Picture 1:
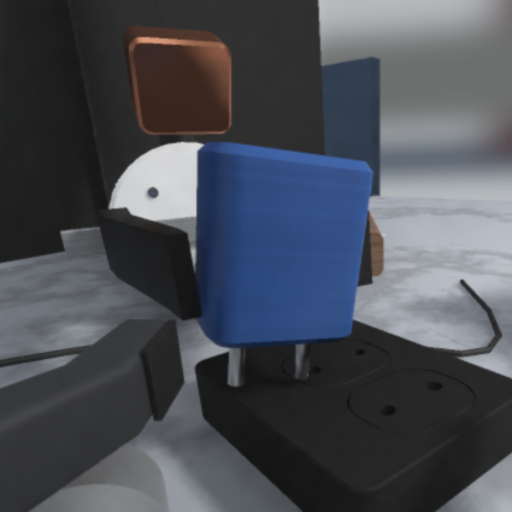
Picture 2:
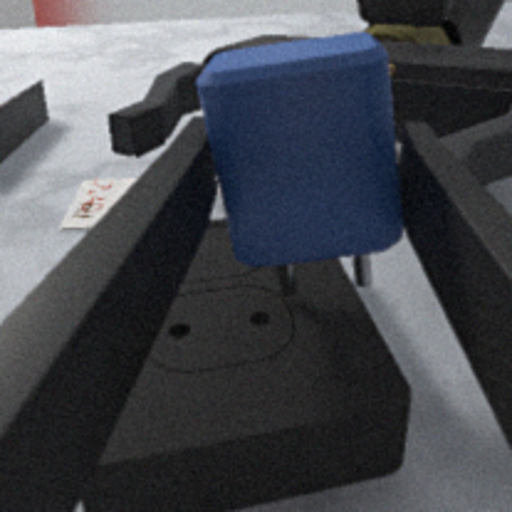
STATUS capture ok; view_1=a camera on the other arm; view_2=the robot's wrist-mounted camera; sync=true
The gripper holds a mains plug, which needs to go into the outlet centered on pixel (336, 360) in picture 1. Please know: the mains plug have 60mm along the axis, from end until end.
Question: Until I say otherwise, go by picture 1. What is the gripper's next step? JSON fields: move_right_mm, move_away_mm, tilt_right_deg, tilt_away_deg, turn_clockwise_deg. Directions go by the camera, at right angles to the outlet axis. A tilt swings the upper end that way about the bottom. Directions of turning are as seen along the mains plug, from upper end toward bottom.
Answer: {"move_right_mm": 20.6, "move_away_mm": 17.9, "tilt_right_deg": -9, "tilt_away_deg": -2, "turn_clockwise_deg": -14}
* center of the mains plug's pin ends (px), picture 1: (269, 381)
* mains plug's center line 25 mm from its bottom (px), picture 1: (275, 295)
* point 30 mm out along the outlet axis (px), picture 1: (332, 270)
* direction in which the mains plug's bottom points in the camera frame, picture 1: [-0.12, 0.94, 0.33]
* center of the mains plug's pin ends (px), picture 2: (326, 288)
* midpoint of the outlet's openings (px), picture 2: (220, 324)
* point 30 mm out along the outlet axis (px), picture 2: (215, 213)
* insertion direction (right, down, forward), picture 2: [-0.01, 0.93, 0.38]
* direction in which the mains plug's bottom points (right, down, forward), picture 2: [0.15, 0.92, 0.35]
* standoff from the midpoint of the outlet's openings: 3.8 mm
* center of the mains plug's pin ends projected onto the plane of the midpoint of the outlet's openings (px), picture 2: (326, 300)
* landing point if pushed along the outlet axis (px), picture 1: (270, 392)

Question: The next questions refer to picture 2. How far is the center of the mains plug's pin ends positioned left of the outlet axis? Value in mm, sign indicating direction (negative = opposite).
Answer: -25.9
